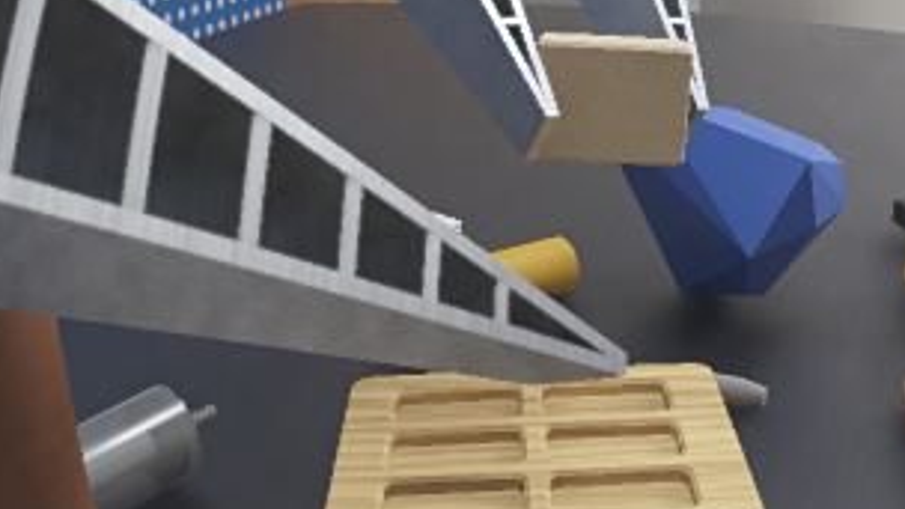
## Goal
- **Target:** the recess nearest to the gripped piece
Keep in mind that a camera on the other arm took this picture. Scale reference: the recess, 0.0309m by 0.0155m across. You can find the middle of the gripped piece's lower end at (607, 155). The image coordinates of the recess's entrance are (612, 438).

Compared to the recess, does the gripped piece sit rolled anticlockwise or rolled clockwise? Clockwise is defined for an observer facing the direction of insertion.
Clockwise

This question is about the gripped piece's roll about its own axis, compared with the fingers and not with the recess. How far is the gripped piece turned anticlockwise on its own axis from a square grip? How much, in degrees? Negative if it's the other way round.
-30

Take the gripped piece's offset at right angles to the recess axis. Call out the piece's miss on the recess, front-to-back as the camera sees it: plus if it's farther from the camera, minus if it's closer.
-2 mm

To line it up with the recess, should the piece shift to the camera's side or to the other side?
the other side

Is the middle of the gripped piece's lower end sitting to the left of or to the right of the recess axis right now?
Left

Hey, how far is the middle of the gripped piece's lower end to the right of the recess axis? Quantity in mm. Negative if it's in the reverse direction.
-2

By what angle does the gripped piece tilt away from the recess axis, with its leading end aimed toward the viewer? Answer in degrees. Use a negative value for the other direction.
3

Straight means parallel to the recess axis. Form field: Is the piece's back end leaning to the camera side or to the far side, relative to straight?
The back end leans 3° to the far side.

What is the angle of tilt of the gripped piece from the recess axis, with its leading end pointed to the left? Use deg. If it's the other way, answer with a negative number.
2

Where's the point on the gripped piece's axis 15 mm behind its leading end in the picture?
(612, 83)

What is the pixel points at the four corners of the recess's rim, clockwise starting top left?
(544, 425), (674, 419), (684, 453), (547, 459)

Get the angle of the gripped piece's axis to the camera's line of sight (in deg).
77

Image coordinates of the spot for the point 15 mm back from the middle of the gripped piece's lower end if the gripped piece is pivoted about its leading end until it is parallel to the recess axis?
(609, 83)

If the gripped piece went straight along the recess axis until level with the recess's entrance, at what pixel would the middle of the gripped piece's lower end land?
(603, 444)
